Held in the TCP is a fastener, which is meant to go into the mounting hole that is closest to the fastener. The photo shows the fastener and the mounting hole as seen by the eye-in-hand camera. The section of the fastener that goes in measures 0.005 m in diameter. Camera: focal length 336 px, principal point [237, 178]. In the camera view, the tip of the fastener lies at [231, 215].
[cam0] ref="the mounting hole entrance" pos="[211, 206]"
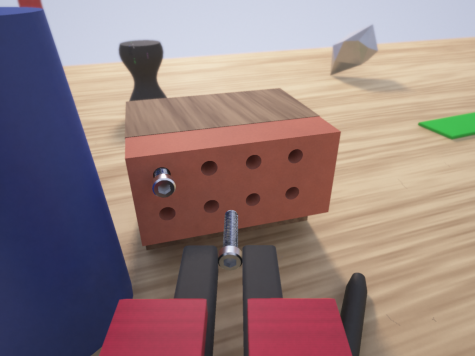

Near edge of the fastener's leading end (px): [229, 209]
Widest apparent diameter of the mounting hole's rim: 16 px
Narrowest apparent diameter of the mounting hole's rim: 13 px
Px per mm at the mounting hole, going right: 2.6
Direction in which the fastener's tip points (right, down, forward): [0.00, -0.51, 0.86]
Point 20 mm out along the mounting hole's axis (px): [223, 238]
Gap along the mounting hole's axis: 9.5 mm
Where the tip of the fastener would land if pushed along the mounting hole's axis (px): [225, 201]
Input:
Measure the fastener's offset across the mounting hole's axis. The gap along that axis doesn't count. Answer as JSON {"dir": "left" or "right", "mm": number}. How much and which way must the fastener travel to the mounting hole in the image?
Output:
{"dir": "left", "mm": 5.8}
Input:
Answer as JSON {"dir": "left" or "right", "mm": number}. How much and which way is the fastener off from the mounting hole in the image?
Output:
{"dir": "right", "mm": 5.8}
